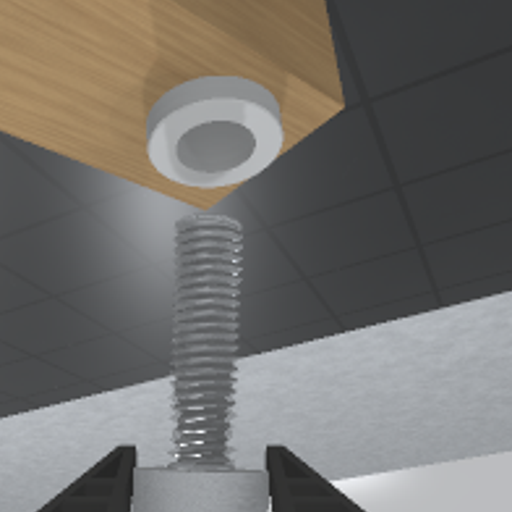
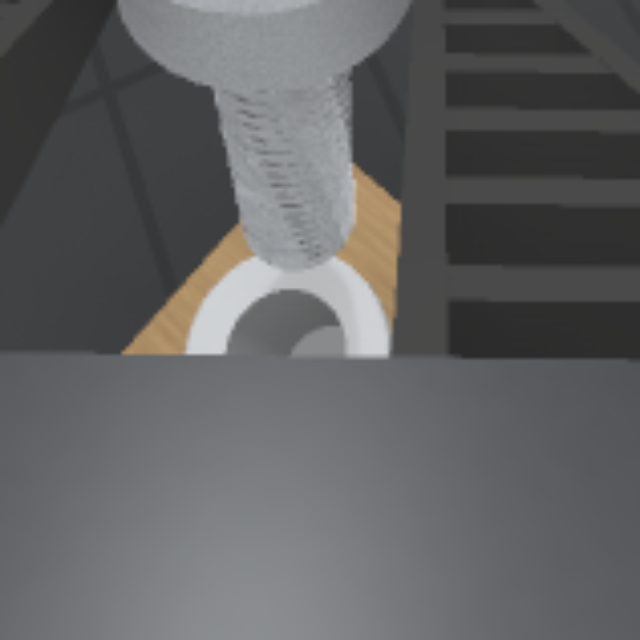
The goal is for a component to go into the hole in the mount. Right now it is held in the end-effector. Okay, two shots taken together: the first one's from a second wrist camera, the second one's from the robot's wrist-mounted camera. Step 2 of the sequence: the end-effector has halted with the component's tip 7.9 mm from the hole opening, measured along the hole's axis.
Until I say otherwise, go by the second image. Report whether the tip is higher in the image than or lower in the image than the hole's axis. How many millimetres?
higher, 16.7 mm

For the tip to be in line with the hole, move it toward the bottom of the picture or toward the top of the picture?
down
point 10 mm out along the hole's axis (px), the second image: [270, 345]
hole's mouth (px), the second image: [285, 354]
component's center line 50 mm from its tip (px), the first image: [202, 441]
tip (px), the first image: [208, 223]
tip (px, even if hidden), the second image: [298, 218]
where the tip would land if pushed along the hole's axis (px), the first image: [205, 194]
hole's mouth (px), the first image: [215, 148]

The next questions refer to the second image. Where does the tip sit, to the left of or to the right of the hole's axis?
right

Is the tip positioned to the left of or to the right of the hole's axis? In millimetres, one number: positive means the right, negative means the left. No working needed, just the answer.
2.3

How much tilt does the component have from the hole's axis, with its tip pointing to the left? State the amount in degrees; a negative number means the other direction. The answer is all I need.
7

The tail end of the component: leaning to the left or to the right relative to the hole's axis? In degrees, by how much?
right, 7°
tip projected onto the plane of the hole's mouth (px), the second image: [309, 230]
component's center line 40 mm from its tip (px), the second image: [279, 55]

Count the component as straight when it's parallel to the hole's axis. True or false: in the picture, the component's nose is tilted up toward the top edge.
False
